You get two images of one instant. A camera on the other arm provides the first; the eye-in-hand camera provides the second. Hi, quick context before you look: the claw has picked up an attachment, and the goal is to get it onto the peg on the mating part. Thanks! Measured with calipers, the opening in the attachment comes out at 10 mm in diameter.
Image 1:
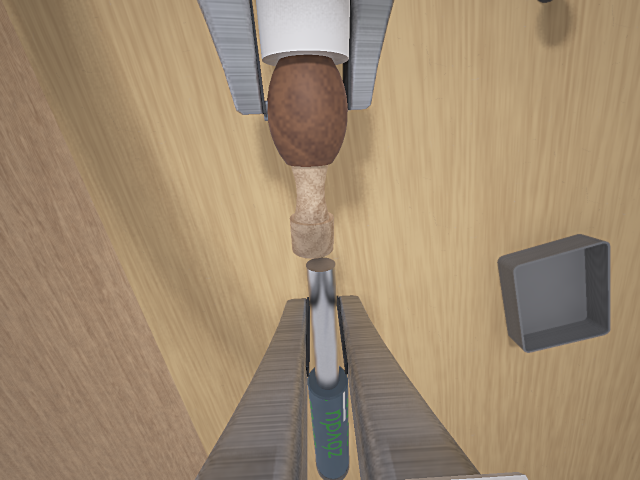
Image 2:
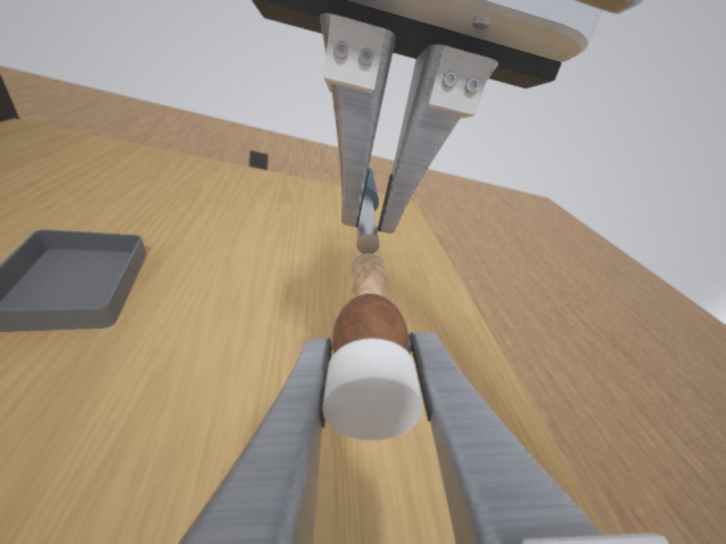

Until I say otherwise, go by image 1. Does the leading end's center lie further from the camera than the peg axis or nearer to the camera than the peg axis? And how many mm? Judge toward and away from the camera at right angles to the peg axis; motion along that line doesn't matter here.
Further, 11 mm
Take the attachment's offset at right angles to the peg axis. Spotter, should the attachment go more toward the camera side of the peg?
Yes
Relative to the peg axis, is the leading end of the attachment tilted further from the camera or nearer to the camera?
Further
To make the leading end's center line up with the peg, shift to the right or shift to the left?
Right
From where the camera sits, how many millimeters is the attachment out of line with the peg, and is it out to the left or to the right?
2 mm, to the left
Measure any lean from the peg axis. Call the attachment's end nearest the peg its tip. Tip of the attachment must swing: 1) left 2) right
2
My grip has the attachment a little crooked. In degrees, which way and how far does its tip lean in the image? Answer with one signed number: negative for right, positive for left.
2°
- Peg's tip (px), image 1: (320, 264)
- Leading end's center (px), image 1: (313, 248)
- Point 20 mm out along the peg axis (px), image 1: (317, 205)
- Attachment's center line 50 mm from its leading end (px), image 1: (306, 91)
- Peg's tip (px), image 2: (368, 244)
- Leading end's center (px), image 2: (368, 268)
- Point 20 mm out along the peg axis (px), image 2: (370, 269)
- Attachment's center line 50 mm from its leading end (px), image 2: (370, 352)
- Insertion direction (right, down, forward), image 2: [-0.02, -0.53, 0.85]
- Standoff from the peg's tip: 1 mm
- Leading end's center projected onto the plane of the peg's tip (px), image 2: (368, 267)
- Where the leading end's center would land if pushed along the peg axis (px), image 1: (313, 249)
